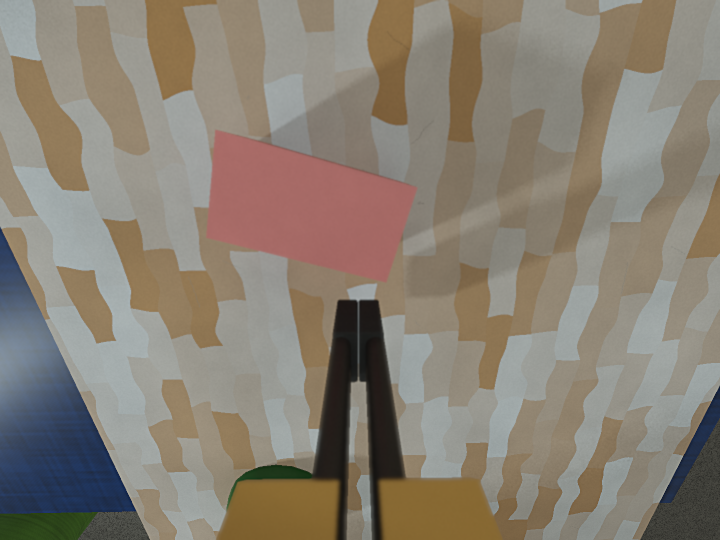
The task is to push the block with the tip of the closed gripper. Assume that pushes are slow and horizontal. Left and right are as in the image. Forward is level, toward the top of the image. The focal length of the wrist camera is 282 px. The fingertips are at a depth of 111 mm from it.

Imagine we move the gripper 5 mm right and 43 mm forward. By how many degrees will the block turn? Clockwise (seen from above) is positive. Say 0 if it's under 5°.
-45

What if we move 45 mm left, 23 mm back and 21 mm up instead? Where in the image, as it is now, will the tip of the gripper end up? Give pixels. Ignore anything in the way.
[230, 408]

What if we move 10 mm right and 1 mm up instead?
[382, 322]

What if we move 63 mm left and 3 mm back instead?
[199, 329]
